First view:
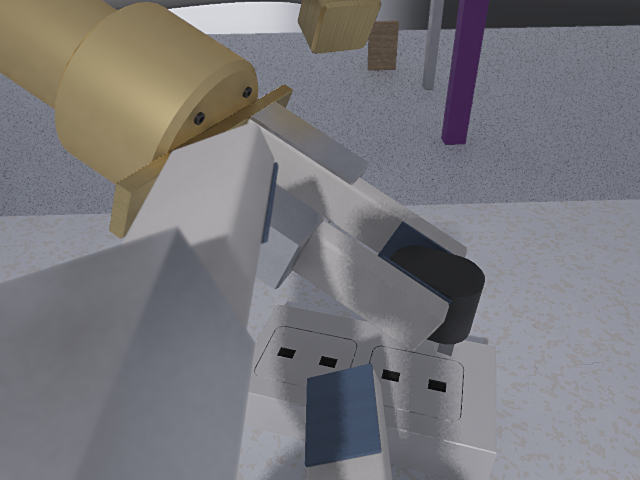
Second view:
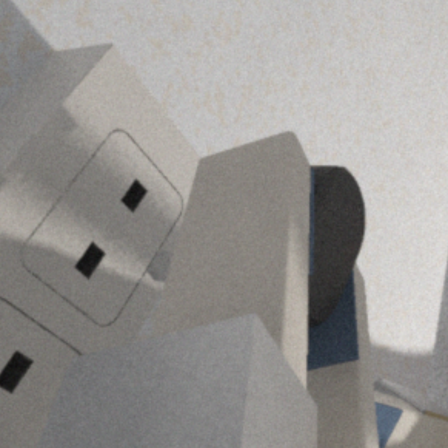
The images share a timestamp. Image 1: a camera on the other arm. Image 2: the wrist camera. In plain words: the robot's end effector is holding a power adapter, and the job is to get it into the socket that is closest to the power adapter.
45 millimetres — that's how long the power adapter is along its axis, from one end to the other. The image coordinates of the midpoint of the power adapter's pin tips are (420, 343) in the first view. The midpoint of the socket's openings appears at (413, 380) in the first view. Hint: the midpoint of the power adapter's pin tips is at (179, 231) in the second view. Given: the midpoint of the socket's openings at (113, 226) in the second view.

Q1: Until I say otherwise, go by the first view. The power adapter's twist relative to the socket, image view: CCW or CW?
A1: CW
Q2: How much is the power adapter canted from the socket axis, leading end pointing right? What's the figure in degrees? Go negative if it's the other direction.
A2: -3
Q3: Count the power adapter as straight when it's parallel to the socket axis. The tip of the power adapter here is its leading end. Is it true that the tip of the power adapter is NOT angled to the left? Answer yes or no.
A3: no
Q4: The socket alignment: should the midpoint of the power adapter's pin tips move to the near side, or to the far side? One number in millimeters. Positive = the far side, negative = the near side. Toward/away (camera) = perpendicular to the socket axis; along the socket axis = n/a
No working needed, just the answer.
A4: 0.1
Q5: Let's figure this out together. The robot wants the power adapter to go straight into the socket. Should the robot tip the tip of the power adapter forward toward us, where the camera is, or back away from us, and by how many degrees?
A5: Forward toward us, 2 degrees.
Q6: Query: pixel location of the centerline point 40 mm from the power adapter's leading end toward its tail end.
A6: (434, 275)
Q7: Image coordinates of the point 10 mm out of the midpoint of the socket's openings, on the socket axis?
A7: (415, 366)
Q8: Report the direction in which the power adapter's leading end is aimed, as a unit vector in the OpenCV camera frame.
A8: [-0.02, 0.80, 0.60]
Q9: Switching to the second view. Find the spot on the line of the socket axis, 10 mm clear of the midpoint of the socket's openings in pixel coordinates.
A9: (137, 229)
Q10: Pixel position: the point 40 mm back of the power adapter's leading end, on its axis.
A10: (317, 242)
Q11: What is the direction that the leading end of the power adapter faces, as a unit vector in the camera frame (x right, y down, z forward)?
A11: [-0.88, 0.00, 0.48]
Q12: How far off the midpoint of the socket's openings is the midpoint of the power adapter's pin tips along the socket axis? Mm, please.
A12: 25.1 mm
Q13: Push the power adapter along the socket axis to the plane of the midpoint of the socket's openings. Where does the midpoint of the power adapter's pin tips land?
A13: (114, 225)
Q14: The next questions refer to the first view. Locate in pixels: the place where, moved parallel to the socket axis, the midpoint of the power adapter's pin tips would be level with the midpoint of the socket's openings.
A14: (414, 381)
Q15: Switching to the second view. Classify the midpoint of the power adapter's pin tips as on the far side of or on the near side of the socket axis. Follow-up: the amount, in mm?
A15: far side, 0.4 mm
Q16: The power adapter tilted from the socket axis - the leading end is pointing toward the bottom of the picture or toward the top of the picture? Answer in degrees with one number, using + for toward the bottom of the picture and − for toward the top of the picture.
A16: 1
